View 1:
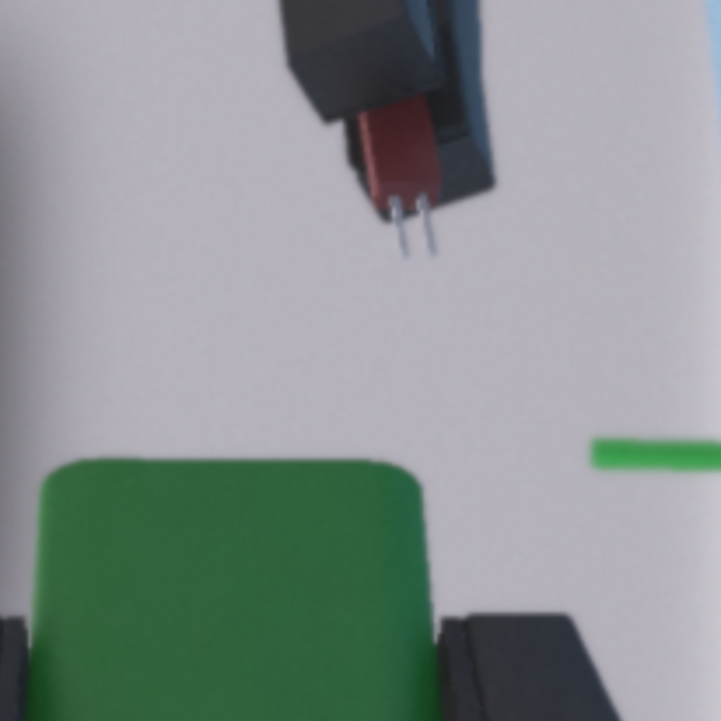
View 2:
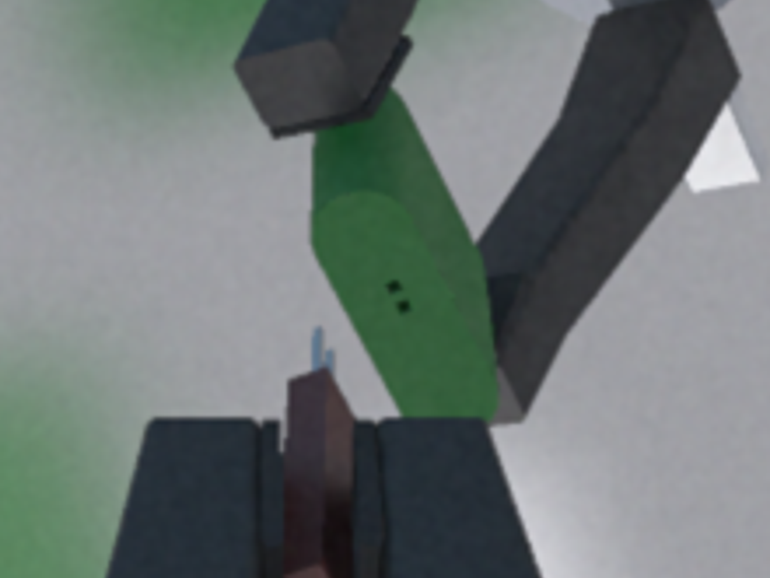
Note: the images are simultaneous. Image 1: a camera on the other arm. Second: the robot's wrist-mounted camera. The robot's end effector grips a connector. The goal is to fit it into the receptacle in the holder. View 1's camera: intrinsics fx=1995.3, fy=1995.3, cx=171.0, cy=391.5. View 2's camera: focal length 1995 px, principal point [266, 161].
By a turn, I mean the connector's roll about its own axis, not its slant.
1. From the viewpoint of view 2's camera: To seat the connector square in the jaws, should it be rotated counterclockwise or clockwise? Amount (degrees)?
clockwise, 25°
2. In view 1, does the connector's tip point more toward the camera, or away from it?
toward
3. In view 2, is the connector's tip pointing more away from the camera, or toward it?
away
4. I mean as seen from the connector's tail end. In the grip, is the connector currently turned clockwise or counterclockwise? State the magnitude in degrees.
counterclockwise, 25°
